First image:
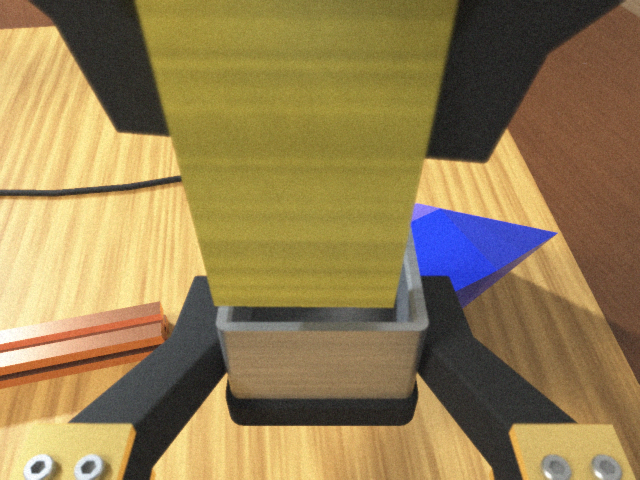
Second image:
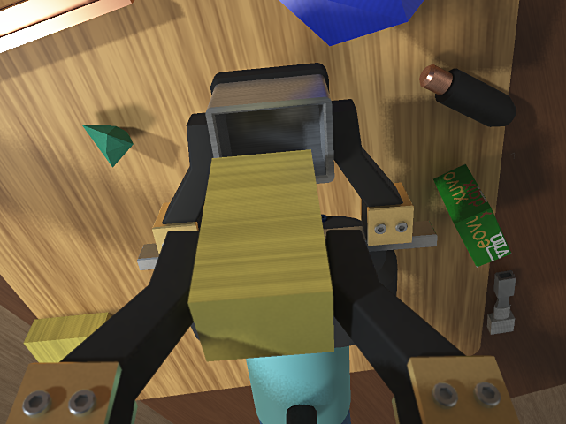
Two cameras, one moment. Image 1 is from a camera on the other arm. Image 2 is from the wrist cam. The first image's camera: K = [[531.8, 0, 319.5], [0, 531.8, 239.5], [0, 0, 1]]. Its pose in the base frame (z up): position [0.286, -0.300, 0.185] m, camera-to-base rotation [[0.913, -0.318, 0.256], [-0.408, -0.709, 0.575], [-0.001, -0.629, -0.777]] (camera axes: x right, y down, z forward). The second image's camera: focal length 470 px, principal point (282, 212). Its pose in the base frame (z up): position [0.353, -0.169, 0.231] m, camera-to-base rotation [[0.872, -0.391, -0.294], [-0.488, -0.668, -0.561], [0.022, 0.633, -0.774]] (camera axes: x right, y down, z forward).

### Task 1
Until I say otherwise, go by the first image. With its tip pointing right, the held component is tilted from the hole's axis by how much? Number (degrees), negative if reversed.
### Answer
-0.4
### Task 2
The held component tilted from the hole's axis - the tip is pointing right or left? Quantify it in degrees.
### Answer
left, 0.4°
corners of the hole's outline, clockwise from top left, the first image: (244, 228), (399, 228), (413, 319), (230, 319)
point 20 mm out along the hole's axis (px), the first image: (322, 195)
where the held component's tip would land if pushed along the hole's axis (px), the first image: (306, 296)
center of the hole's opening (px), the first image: (322, 270)
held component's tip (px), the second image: (265, 182)
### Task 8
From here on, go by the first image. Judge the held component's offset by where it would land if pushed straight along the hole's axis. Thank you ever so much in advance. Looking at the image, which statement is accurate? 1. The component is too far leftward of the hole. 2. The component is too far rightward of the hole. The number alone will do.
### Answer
1
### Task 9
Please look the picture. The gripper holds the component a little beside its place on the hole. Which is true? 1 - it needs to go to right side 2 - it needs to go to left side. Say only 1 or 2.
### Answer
1
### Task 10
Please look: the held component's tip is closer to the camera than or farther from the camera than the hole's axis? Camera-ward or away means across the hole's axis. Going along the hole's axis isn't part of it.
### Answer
closer
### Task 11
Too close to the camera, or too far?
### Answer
Too close.
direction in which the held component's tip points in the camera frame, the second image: [-0.03, -0.62, 0.79]
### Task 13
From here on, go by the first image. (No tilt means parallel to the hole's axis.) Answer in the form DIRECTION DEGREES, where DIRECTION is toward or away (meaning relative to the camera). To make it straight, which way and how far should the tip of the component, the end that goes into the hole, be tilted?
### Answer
toward 5.8
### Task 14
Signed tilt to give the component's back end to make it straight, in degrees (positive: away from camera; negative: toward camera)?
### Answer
+5.8°
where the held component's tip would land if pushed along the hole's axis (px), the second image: (265, 166)
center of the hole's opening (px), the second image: (272, 146)
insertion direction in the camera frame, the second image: [-0.01, -0.54, 0.84]
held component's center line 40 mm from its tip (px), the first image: (301, 63)
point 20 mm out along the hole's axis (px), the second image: (272, 174)
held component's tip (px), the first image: (305, 258)
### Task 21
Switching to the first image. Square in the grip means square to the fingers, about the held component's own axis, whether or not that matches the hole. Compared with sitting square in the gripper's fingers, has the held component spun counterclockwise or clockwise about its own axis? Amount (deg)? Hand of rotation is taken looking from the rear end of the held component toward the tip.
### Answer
counterclockwise, 6.2°
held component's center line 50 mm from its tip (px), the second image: (265, 300)
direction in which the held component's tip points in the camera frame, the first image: [-0.01, 0.64, 0.76]
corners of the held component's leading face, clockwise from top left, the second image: (212, 158), (311, 149), (314, 204), (223, 212)
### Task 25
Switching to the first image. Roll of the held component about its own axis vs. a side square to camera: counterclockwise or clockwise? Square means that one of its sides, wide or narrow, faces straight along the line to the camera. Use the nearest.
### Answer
clockwise
